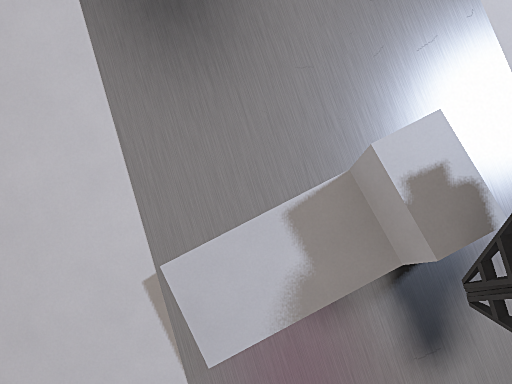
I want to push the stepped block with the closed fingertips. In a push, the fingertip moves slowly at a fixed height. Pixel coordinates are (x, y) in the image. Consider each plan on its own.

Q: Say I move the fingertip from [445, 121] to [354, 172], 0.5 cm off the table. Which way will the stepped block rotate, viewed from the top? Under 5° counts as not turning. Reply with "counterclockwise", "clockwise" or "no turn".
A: counterclockwise

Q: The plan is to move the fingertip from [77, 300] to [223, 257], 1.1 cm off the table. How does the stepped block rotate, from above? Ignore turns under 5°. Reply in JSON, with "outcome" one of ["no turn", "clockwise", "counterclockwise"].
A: {"outcome": "no turn"}

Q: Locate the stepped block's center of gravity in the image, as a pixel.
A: [356, 226]

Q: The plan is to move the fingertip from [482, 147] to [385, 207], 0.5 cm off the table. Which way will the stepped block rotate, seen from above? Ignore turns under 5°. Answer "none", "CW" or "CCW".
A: none
